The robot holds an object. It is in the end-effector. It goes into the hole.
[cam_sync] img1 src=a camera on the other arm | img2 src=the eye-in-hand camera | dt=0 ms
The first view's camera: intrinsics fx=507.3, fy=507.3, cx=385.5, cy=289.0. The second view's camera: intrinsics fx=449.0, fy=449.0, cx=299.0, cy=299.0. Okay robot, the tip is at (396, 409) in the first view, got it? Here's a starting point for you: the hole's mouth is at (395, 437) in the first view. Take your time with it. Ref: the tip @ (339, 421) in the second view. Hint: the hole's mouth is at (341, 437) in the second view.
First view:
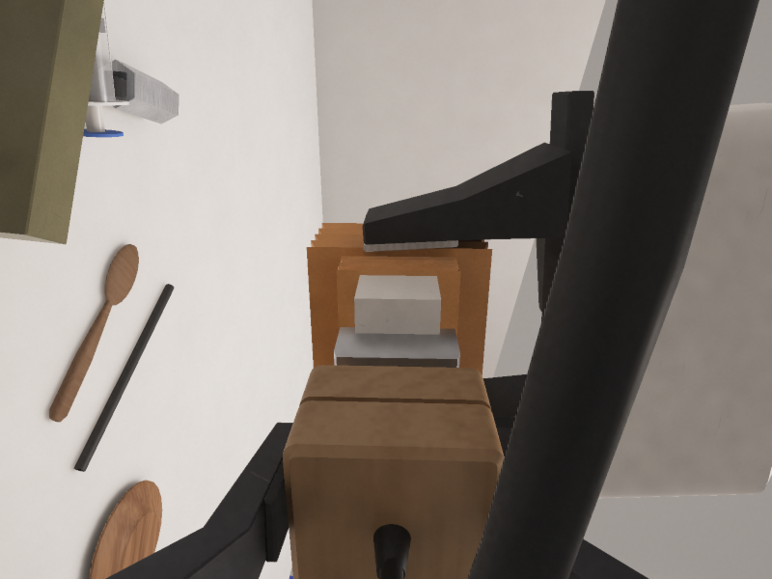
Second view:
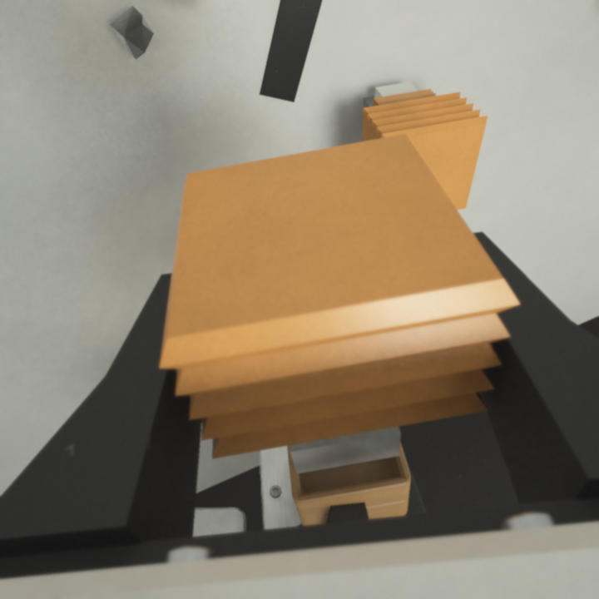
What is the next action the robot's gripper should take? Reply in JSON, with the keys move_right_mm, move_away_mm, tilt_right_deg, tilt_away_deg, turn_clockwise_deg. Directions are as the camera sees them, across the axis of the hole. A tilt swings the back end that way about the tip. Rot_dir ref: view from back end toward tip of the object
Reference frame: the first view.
{"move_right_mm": 0.0, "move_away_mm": 0.1, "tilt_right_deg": 0, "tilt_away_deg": 0, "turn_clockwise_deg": 0}

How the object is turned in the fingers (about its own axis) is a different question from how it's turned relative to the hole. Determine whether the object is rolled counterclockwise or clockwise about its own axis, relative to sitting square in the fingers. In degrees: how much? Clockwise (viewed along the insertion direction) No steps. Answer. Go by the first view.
counterclockwise, 4.0°
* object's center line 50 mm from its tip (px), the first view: (398, 313)
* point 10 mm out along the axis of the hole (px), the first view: (396, 407)
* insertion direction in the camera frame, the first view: [-0.04, 0.36, -0.93]
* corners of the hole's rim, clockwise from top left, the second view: (290, 405), (376, 390), (401, 475), (300, 492)
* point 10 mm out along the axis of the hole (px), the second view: (339, 419)
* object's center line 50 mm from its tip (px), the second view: (321, 287)
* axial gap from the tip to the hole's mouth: 9.1 mm
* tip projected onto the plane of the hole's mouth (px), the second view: (341, 437)
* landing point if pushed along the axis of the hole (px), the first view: (395, 436)
